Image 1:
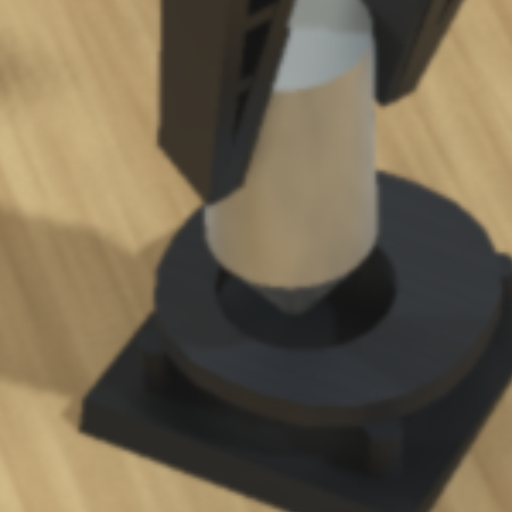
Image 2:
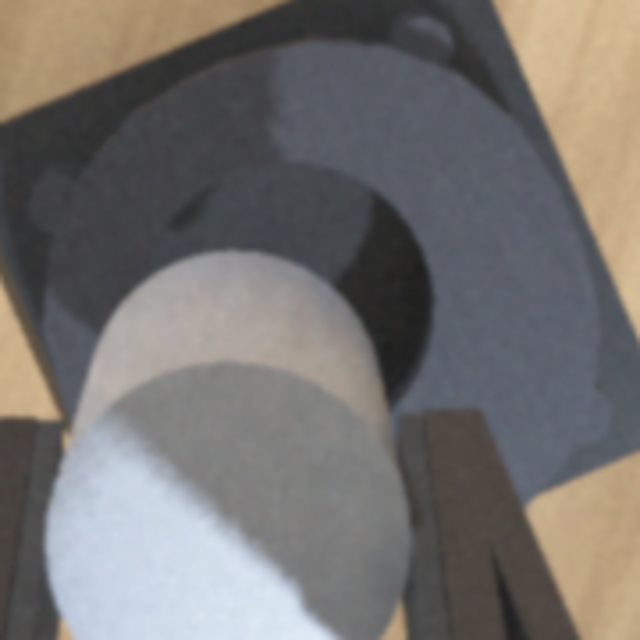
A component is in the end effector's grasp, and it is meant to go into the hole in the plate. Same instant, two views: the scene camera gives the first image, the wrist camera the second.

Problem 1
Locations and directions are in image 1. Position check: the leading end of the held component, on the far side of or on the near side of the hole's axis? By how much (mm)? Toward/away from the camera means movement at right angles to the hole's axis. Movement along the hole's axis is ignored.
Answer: 5.0 mm to the near side
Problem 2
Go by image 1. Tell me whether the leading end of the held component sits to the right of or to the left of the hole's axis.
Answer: Left
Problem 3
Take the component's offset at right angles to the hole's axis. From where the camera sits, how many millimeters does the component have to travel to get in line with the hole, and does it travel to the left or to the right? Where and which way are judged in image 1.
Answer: 1.6 mm, to the right
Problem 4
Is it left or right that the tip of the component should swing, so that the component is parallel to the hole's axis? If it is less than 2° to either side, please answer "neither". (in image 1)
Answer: neither
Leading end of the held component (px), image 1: (295, 300)
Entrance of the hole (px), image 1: (306, 285)
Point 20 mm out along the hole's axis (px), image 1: (301, 172)
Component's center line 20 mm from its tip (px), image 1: (289, 187)
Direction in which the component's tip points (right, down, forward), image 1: [-0.03, 0.62, 0.78]
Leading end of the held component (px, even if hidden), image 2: (236, 352)
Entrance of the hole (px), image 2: (288, 307)
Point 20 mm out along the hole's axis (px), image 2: (292, 370)
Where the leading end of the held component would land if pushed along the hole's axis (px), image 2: (236, 346)
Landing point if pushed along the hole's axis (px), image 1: (295, 312)
